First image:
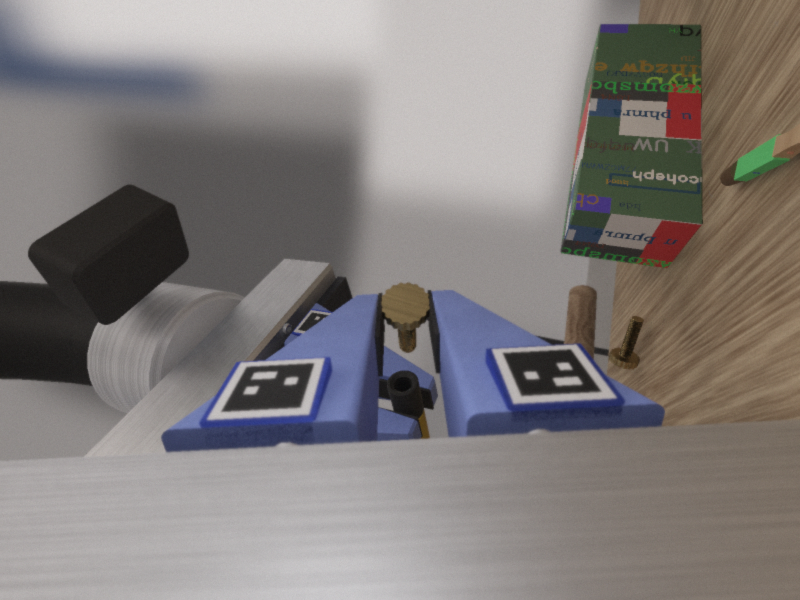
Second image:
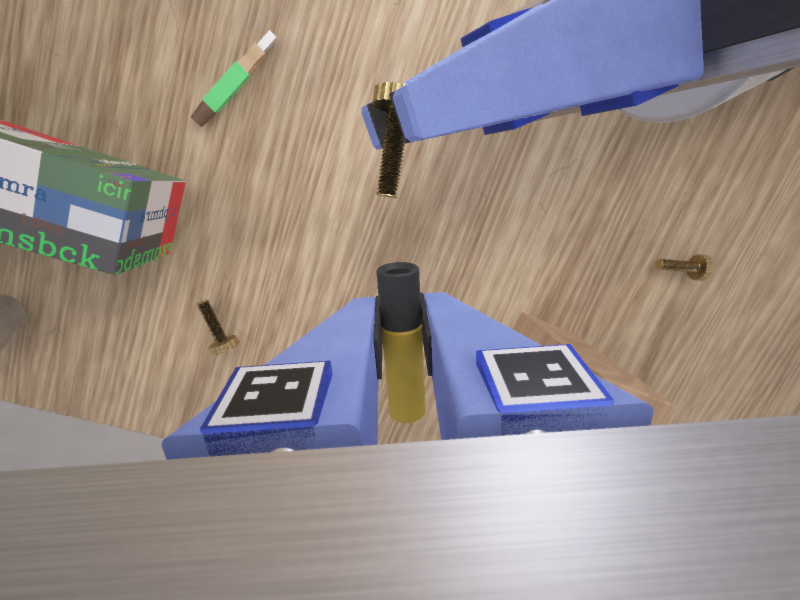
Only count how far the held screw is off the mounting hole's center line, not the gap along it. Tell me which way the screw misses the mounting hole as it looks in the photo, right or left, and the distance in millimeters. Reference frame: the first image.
Right, 4.7 millimeters
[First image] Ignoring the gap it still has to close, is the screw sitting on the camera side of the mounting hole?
Yes
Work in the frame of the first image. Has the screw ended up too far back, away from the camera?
No
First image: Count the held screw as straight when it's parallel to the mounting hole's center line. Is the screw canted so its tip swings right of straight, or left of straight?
Left
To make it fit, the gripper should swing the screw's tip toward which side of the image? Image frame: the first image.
Right
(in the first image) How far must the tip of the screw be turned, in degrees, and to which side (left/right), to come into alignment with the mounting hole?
4 degrees, right
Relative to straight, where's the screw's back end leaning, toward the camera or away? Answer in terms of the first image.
It's leaning toward the camera.
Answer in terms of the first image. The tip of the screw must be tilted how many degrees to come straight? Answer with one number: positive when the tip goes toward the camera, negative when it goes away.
+18°
